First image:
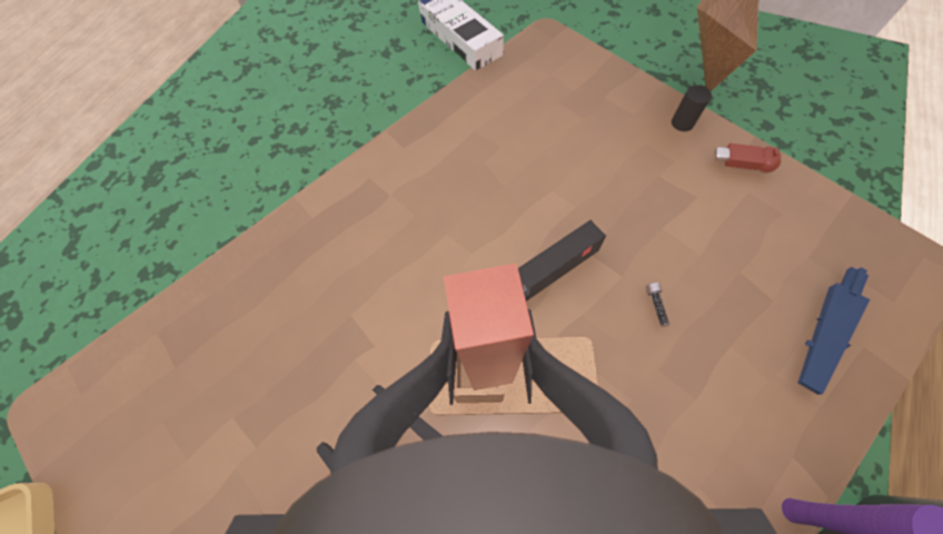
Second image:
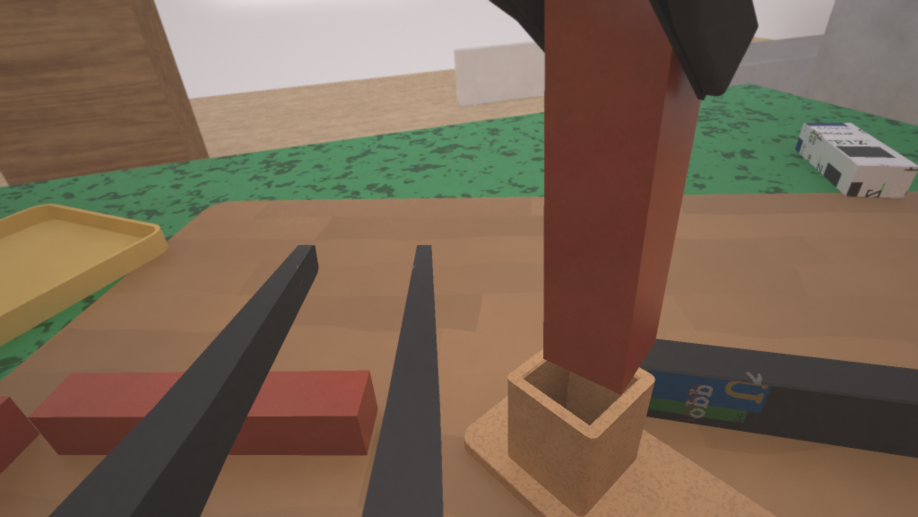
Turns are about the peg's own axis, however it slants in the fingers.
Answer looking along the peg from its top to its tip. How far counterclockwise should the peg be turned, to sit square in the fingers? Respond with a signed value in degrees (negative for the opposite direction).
-9.4
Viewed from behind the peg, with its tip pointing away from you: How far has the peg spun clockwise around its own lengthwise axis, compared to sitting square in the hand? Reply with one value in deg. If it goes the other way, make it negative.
-9.4
